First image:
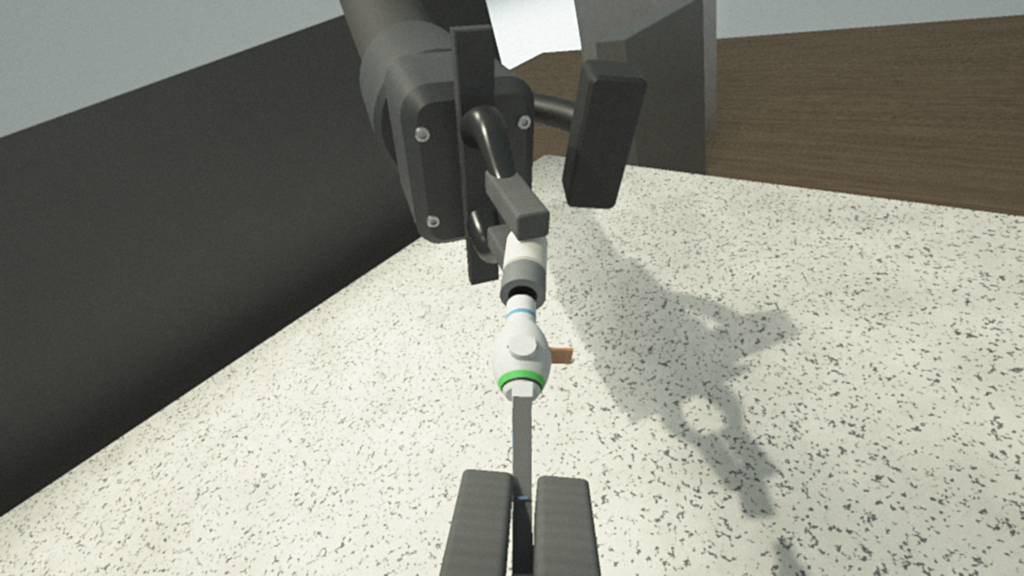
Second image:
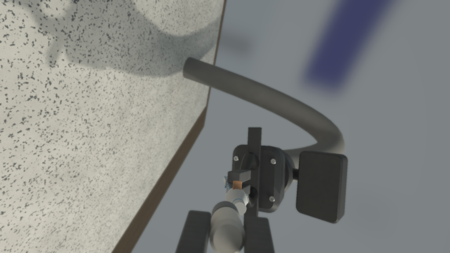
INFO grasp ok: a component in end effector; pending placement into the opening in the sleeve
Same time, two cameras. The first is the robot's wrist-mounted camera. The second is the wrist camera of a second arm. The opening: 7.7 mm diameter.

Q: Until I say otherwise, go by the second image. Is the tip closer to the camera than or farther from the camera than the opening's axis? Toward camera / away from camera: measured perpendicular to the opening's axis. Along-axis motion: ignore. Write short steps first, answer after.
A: The second image: tip at [239, 208], opening at [225, 215]
The first image: tip at [521, 304], opening at [522, 296]
Let g be the gap along the axis, d the offset away from the second image's camera, and s the offset to the right in the second image
s ≈ 7.2 mm
In the second image it looks 1.9 mm out along the axis: 0.3 g - 0.95 d + 0.12 s = 1.9
In the first image it looks 1.9 mm out along the axis: 0.69 g - 0.2 d - 0.69 s = 1.9
Solving: g = 10.6 mm, d = 2.3 mm
Answer: Farther

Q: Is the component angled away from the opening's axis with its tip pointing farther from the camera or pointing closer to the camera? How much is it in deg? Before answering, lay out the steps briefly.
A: Tip at [239, 208]
50 mm back along its center line: [231, 184]
If it were straight, that would be at [232, 188]
The difference has a component of 4.7 px closer to the camera
At about 1.39 px/mm, that's 4.7 / 1.39 = 3.4 mm
Its tail end leans asin(3.4 / 50) = 4° that way, so its tip points farther from the camera
Answer: 4° farther
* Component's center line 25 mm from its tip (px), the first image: [521, 399]
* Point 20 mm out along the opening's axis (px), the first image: [517, 357]
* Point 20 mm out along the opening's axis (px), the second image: [223, 203]
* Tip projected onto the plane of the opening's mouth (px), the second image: [242, 215]
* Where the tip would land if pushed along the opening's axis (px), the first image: [524, 274]

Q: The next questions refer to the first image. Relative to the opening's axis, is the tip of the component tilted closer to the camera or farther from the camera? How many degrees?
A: 1° closer
